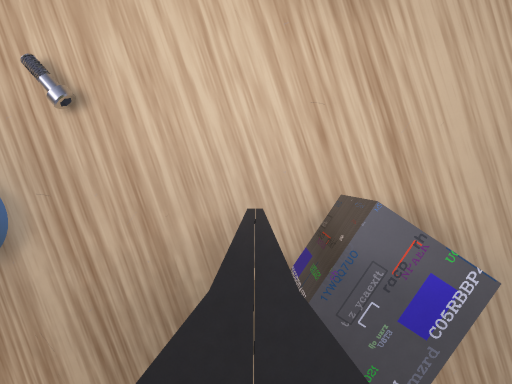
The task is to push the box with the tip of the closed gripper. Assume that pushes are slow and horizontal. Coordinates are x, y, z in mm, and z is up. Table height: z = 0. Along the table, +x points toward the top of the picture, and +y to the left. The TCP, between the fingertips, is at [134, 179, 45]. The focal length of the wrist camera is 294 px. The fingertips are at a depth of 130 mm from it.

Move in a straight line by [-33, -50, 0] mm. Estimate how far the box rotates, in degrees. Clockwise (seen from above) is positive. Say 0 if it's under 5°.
0
